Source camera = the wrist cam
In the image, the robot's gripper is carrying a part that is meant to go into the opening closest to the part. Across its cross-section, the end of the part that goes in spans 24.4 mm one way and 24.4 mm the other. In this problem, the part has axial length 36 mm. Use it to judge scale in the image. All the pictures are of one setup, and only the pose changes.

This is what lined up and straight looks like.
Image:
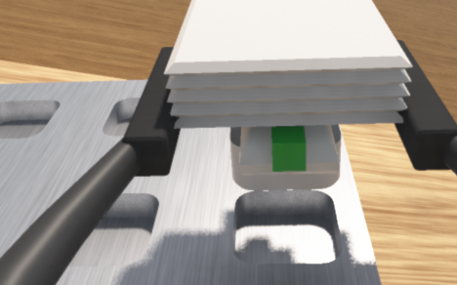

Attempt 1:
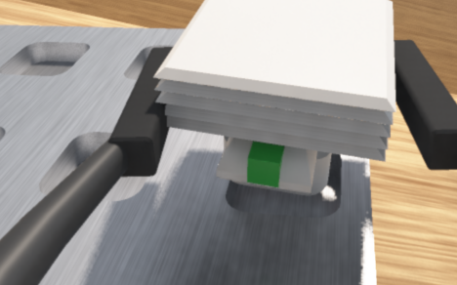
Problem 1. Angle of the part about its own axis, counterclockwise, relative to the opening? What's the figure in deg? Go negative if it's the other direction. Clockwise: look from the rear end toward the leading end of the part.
-3
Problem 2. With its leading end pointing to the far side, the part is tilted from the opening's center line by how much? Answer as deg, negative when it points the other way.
5
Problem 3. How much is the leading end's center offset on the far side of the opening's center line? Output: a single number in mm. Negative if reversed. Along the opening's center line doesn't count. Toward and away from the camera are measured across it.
3.3
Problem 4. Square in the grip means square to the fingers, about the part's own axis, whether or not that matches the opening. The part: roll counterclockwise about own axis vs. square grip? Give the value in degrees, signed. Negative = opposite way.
-12

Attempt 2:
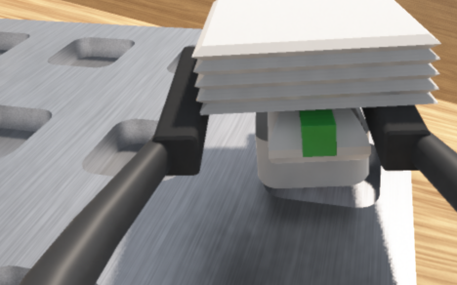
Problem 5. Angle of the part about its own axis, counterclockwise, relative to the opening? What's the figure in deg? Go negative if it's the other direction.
13
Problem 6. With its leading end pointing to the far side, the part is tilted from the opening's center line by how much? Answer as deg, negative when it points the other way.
-5
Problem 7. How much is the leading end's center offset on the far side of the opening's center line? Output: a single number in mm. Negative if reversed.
-2.9
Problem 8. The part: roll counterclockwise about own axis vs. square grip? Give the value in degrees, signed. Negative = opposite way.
0

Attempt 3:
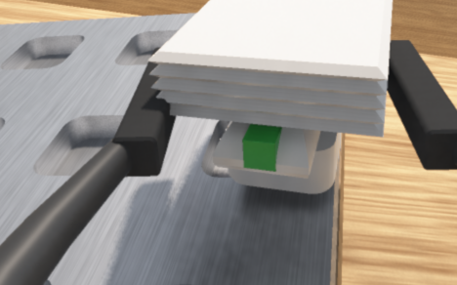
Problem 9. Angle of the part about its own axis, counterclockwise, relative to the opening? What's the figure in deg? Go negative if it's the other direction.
-5
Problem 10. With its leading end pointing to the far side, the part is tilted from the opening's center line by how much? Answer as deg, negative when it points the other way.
-4
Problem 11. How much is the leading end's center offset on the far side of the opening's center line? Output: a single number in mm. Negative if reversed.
-10.7
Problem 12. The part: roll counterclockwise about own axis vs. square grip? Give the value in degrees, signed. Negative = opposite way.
-14

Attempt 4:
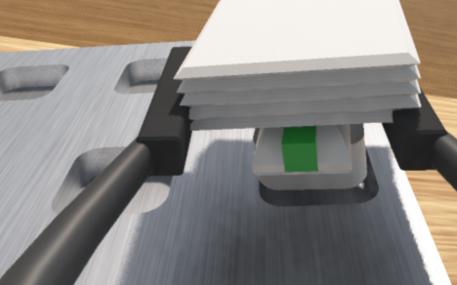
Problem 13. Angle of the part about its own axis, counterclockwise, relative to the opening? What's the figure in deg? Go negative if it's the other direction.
-7
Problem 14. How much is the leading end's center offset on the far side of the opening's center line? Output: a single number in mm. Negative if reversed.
2.4
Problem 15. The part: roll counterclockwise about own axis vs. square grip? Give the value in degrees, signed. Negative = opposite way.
-7

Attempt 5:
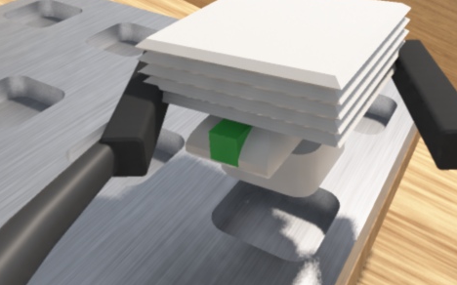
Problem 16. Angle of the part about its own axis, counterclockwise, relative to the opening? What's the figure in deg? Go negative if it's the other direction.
-1
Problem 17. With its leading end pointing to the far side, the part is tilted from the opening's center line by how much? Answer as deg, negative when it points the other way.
-2
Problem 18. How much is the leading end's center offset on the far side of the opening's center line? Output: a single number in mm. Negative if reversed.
2.8
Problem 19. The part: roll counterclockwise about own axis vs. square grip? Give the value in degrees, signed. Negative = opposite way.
-29

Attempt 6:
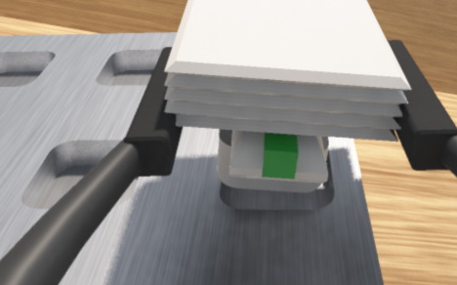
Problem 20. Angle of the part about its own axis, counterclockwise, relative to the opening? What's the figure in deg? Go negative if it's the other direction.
2
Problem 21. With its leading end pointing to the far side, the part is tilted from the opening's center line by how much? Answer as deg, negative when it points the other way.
0
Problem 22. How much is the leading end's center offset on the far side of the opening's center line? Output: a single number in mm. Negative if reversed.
0.4
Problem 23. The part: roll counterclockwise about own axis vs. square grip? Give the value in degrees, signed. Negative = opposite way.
0

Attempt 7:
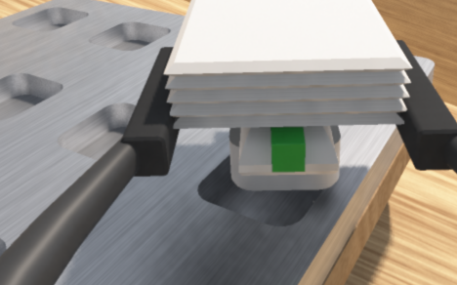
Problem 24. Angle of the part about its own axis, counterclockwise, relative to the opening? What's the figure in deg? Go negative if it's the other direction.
30
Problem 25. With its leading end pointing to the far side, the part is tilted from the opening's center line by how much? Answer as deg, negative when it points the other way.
0
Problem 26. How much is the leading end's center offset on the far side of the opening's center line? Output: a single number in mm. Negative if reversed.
3.6
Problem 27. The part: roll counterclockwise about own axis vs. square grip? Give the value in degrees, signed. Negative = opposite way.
0
